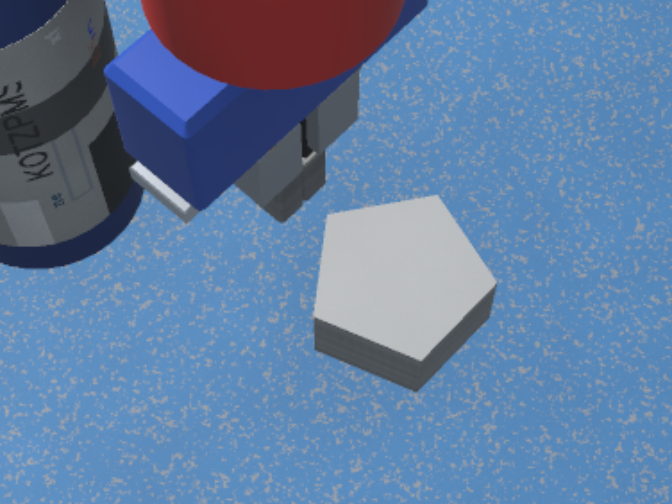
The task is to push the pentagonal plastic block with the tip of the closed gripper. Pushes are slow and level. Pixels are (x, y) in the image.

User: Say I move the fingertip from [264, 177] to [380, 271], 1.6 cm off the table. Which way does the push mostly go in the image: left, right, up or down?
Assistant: right

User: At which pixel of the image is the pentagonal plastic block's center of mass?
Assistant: [397, 290]

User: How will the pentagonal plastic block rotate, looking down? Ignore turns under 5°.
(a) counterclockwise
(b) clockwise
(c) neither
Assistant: c
